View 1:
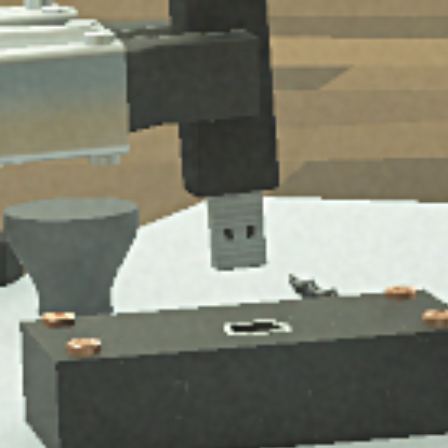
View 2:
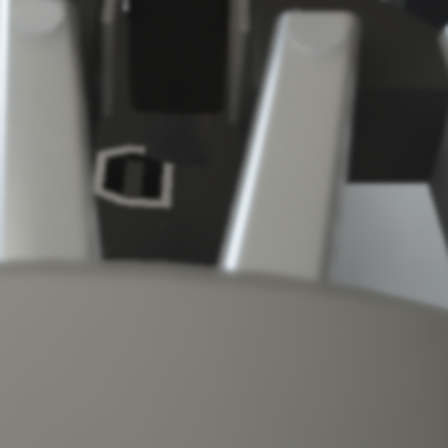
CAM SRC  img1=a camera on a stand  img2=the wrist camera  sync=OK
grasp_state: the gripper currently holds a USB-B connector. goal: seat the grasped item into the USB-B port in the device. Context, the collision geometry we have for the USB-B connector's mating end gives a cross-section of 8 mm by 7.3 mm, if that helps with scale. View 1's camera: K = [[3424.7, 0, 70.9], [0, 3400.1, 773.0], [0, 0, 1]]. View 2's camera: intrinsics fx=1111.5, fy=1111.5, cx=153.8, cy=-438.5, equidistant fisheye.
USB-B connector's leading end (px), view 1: [237, 266]
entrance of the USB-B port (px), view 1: [255, 327]
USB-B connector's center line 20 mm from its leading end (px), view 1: [227, 138]
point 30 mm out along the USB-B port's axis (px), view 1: [250, 140]
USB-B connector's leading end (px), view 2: [177, 141]
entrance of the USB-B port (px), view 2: [133, 175]
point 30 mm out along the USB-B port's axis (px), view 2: [140, 0]
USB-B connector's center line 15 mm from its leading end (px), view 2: [179, 54]
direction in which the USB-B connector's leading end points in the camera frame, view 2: [0.00, 0.94, 0.33]
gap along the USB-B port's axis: 11.2 mm
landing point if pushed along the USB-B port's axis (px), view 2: [172, 199]
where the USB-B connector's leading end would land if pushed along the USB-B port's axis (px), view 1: [239, 335]

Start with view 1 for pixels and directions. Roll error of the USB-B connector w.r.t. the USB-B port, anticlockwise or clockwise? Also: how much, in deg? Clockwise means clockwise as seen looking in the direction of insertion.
0°

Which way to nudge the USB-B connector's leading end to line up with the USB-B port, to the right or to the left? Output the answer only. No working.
right

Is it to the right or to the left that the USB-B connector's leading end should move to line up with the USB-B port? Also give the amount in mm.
right, 2.6 mm

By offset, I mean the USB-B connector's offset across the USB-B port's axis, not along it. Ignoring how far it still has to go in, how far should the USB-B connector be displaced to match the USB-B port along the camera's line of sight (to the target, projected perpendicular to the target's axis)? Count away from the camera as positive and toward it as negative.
+5.8 mm

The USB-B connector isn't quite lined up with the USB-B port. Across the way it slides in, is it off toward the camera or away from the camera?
toward

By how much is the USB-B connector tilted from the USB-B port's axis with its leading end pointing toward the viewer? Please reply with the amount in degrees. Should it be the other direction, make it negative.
1

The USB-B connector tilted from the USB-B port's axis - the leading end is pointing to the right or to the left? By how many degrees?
right, 3°

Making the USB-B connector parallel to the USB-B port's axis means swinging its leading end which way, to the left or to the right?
left

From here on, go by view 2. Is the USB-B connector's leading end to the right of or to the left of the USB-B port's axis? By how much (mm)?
right, 5.0 mm

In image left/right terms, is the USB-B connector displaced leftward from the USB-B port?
No
